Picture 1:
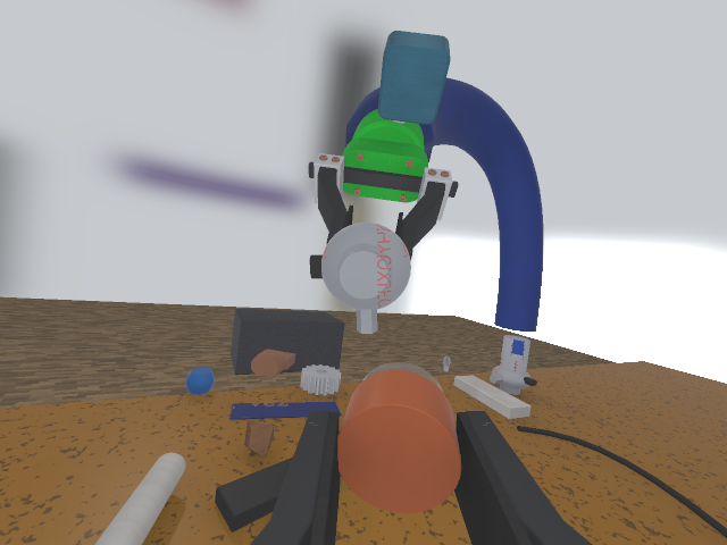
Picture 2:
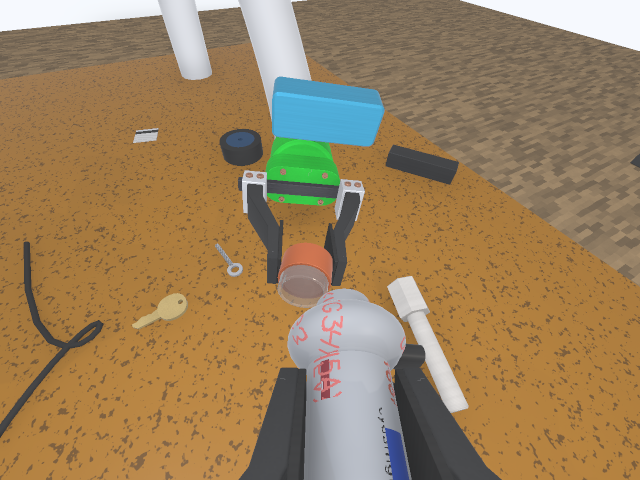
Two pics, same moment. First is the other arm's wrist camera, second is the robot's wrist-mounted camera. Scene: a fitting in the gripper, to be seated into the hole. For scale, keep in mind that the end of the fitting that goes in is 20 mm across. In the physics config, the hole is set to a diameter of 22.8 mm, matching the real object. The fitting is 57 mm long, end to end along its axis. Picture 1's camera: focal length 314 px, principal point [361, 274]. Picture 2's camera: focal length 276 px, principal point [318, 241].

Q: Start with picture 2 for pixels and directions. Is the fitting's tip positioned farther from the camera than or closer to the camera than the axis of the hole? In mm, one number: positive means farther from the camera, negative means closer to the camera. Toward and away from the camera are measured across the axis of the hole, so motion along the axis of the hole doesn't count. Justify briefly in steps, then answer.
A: Picture 2: tip at [342, 304], hole at [302, 293]
Picture 1: tip at [363, 275], hole at [400, 401]
Let g be the gap along the axis, d the offset away from picture 2's camera, and s the offset to the right in picture 2
s ≈ 18.4 mm
In picture 2 it looks 1.7 mm out along the axis: 0.79 g + 0.61 d - 0.05 s = 1.7
In picture 1 it looks 43.0 mm out along the axis: 0.55 g - 0.83 d + 0.01 s = 43.0
Solving: g = 28.5 mm, d = -32.7 mm
=> -32.7
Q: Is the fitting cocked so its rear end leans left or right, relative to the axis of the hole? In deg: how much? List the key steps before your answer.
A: Tip at [342, 304]
50 mm back along its center line: [356, 477]
If it were straight, that would be at [335, 476]
The difference has a component of 20.9 px right
At about 4.2 px/mm, that's 20.9 / 4.2 = 5.0 mm
Its rear end leans asin(5.0 / 50) = 6° that way, so its tip points left
=> right, 6 degrees
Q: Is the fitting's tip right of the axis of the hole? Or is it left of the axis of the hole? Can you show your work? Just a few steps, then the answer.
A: Tip at [342, 304], hole at [302, 293]
Gap along the axis ≈ 28.4 mm
Pushed straight in, it lands at [345, 253]
Its miss has a component of 37.4 px right
Scale that way ≈ 2.03 px/mm
Offset = 37.4 / 2.03 = 18.4 mm
=> right
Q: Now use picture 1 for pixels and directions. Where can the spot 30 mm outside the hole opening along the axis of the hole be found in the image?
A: [404, 357]
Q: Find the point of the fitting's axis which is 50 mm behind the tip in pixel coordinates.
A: [369, 255]
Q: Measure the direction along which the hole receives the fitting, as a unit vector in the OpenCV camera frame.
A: [-0.17, 0.20, -0.97]
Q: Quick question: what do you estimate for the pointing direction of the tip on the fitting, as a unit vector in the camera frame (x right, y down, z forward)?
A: [-0.07, 0.22, -0.97]
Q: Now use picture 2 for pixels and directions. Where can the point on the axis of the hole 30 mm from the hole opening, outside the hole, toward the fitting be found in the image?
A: [292, 345]
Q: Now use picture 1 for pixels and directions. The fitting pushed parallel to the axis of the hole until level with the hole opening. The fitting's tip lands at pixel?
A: [348, 294]
